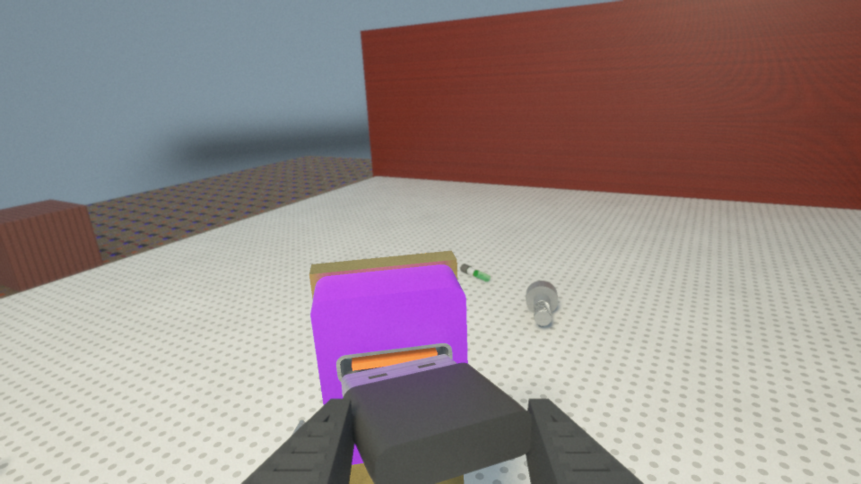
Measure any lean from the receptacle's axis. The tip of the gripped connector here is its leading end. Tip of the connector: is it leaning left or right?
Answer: Left.
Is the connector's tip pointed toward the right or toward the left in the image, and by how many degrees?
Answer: Toward the left, 14°
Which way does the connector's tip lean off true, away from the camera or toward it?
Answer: Away
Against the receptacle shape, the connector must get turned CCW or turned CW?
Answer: CCW
